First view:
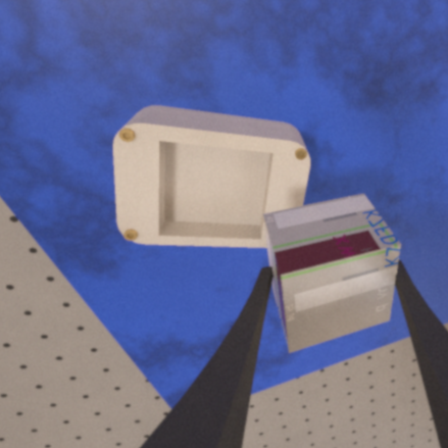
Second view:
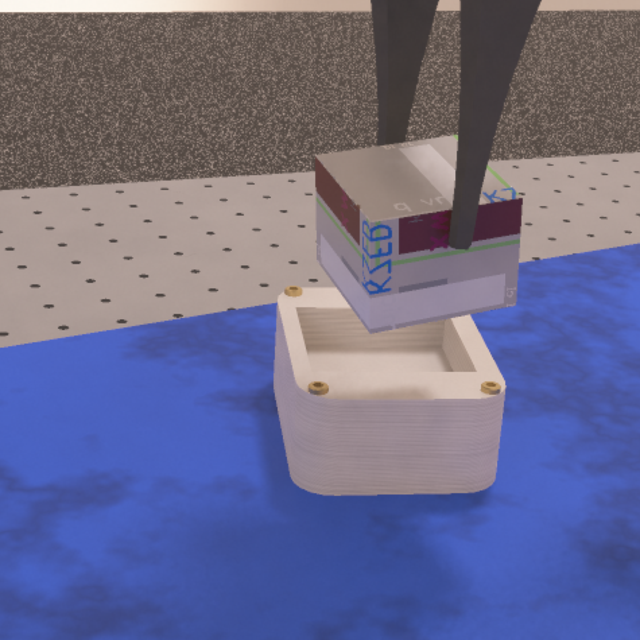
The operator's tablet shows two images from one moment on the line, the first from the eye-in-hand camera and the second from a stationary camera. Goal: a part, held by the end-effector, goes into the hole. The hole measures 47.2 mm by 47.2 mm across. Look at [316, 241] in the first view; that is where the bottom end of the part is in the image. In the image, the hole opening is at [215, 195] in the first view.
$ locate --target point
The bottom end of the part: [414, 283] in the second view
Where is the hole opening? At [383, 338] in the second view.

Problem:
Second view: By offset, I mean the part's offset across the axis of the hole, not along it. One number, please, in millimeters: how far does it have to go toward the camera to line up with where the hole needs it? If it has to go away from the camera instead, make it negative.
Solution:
-41.4 mm
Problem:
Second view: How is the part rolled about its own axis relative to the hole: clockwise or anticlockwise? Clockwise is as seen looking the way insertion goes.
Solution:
anticlockwise
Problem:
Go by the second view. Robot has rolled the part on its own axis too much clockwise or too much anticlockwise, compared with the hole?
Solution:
anticlockwise
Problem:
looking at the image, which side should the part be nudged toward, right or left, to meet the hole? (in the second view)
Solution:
left
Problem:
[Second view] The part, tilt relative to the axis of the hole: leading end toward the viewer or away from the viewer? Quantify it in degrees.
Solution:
away, 8.7°
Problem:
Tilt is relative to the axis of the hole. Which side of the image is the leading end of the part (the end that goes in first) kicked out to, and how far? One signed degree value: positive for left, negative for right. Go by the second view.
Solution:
-3.2°
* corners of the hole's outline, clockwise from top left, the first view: [159, 140], [273, 153], [261, 239], [158, 235]
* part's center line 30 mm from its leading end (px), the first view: [341, 298]
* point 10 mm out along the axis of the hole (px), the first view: [213, 205]
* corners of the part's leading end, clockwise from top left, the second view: [316, 261], [453, 238], [516, 306], [369, 334]
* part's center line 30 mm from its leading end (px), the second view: [416, 179]
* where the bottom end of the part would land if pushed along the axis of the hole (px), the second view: [404, 400]
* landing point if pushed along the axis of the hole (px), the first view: [304, 201]
